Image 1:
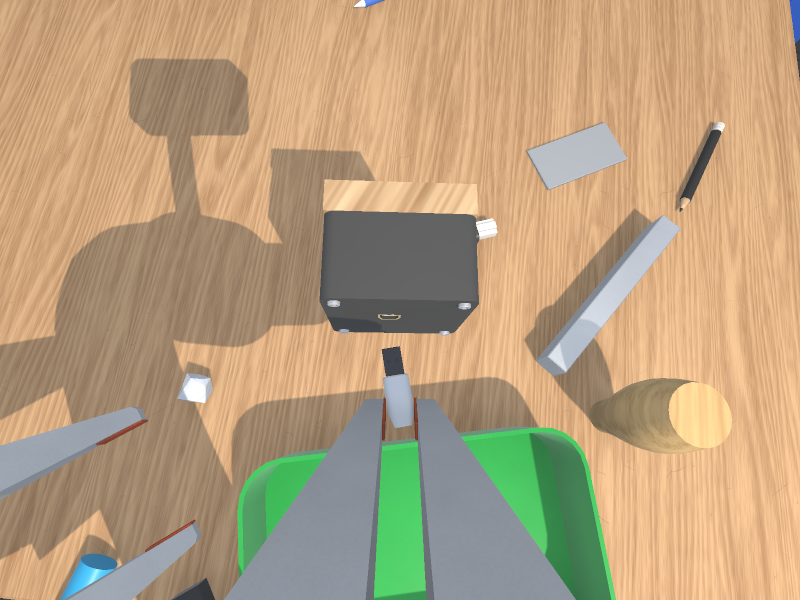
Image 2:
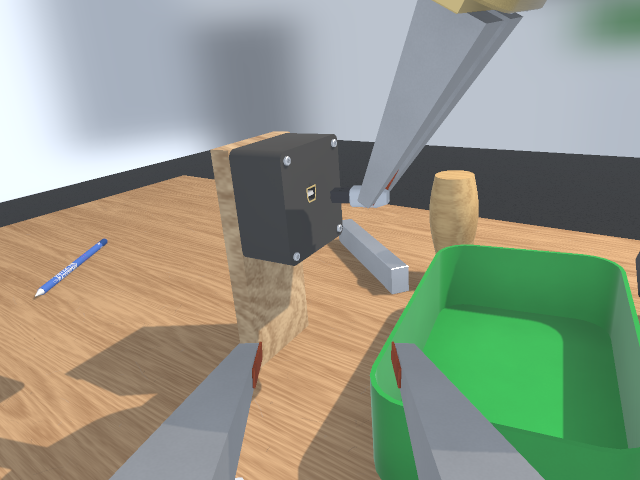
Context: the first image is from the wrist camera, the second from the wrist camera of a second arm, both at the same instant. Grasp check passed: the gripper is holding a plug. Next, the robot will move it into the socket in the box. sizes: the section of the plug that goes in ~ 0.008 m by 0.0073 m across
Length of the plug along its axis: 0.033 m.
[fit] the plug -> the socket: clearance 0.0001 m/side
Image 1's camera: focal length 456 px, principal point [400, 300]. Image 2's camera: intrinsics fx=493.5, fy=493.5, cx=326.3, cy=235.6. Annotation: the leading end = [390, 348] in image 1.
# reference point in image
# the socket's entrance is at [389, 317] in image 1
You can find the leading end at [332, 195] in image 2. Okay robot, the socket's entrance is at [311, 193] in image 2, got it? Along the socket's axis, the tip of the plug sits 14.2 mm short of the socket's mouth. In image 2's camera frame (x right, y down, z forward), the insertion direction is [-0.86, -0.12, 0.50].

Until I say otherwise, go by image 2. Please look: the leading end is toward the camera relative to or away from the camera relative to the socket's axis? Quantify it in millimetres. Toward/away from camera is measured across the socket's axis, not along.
away, 1 mm

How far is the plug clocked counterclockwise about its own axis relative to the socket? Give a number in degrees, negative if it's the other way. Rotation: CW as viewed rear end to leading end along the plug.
3

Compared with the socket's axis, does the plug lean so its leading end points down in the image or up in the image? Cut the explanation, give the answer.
down

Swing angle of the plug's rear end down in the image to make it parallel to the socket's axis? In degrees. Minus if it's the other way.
3

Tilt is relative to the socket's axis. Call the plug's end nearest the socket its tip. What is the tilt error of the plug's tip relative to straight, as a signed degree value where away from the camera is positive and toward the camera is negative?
-9°

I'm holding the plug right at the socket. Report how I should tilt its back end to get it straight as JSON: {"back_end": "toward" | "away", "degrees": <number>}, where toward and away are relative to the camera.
{"back_end": "toward", "degrees": 9}

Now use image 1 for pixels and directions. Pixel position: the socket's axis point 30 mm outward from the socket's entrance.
[388, 385]

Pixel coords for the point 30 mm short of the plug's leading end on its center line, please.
[402, 418]

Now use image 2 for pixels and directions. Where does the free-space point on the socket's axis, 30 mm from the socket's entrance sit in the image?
[355, 198]

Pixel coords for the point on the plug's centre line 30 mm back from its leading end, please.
[382, 197]

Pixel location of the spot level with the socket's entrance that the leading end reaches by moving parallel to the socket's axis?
[312, 193]

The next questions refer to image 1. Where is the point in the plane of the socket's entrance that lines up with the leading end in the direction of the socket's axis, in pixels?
[391, 317]
